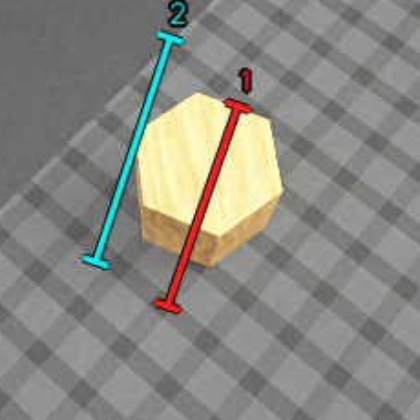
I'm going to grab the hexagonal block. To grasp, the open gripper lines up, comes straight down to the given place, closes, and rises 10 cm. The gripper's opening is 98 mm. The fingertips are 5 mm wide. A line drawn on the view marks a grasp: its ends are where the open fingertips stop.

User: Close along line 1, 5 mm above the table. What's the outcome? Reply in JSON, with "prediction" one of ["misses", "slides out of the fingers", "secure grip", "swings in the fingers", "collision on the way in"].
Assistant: {"prediction": "secure grip"}
